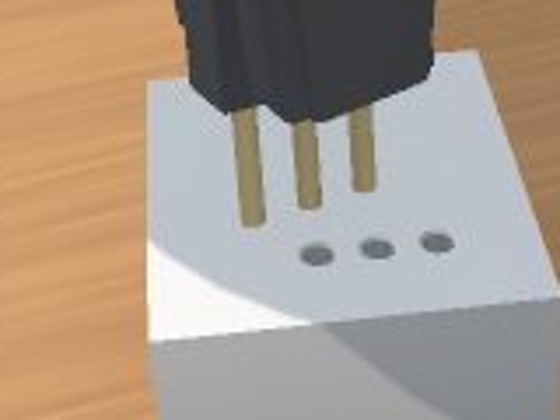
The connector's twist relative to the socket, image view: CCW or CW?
CCW
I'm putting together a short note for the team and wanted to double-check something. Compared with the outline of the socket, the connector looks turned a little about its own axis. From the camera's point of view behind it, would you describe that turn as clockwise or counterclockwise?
Counterclockwise
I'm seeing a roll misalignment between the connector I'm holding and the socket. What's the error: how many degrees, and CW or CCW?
23° CCW
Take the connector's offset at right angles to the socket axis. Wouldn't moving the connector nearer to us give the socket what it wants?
No
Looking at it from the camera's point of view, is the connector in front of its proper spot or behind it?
front
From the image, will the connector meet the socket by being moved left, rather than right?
No
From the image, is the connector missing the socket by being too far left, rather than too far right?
Yes
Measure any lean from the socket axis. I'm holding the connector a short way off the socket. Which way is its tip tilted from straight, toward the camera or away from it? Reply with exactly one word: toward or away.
toward
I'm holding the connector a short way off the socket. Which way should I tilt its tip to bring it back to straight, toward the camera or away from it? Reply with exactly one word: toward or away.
away
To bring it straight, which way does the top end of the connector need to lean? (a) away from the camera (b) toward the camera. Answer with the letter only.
b
